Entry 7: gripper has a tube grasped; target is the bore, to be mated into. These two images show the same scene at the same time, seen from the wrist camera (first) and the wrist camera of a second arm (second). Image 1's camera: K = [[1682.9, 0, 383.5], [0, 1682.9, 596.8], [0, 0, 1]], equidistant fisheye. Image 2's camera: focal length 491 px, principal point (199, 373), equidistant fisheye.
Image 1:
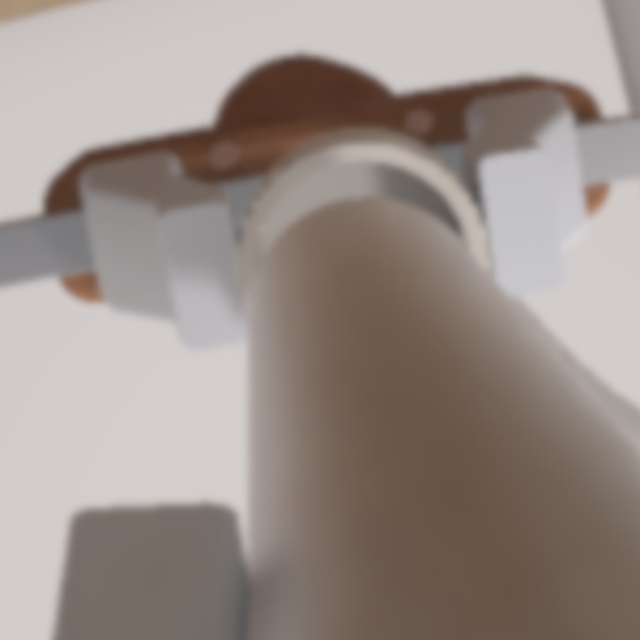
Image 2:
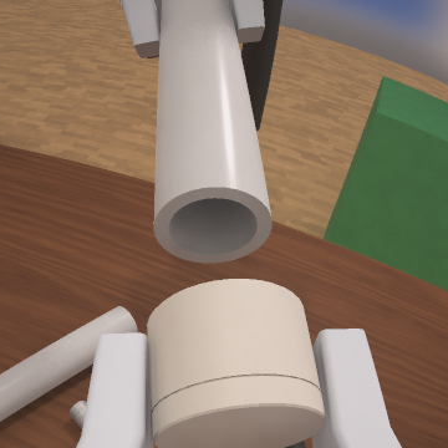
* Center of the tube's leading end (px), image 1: (367, 314)
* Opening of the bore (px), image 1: (363, 267)
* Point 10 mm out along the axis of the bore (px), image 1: (364, 280)
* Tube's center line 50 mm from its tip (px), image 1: (407, 423)
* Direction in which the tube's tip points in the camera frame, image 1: [-0.08, -0.34, 0.94]
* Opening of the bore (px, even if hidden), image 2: (225, 322)
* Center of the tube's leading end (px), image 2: (213, 228)
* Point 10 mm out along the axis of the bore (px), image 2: (220, 282)
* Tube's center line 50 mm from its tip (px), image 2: (203, 102)
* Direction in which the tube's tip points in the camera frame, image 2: [0.04, 0.92, -0.40]
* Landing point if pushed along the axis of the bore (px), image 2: (225, 318)
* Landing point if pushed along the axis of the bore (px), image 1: (364, 280)

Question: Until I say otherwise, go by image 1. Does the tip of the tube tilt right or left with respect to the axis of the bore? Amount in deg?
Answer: Left, 3.0°

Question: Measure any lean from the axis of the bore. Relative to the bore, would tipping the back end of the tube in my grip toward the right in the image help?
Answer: No

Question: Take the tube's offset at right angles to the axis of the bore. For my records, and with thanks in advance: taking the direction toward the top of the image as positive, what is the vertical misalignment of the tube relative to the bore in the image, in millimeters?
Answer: -1.7 mm

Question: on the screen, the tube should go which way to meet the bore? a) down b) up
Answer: b

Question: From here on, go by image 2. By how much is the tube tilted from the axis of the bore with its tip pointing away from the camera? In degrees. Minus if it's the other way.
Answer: 0.1
